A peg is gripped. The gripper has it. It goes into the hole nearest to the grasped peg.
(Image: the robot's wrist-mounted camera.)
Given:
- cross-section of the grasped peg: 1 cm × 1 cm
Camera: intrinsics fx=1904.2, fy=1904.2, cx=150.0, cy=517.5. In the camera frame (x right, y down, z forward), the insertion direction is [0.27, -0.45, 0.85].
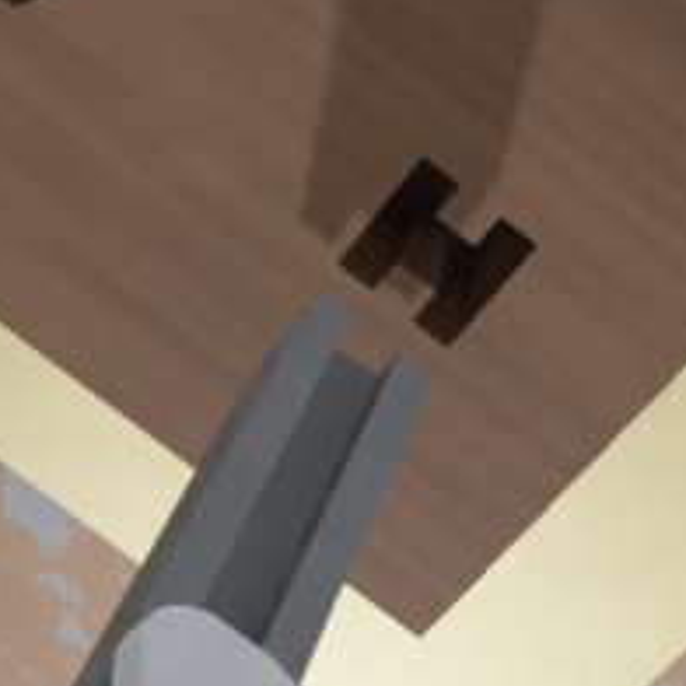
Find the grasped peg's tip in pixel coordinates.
(337, 379)
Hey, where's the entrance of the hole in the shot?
(435, 254)
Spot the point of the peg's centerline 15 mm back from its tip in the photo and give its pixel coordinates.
(278, 497)
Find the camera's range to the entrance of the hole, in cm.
14.3 cm
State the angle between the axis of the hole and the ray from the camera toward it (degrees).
21
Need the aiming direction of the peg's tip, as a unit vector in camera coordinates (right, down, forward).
[0.33, -0.57, 0.75]
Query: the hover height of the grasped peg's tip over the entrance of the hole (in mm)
10
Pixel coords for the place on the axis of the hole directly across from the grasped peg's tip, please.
(415, 303)
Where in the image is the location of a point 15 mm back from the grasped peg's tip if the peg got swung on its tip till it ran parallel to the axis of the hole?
(295, 469)
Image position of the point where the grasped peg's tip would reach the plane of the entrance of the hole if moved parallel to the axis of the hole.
(362, 326)
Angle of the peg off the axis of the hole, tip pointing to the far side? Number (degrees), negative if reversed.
-10
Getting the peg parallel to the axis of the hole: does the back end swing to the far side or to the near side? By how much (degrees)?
10° to the near side
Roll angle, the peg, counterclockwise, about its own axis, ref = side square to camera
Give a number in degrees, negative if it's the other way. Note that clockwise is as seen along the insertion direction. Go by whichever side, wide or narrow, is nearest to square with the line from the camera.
-11
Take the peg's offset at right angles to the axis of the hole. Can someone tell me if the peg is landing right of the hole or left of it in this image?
It's landing left of it.
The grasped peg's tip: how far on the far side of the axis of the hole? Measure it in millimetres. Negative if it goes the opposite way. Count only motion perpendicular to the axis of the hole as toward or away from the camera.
8
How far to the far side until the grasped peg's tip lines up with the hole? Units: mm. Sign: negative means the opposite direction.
-8
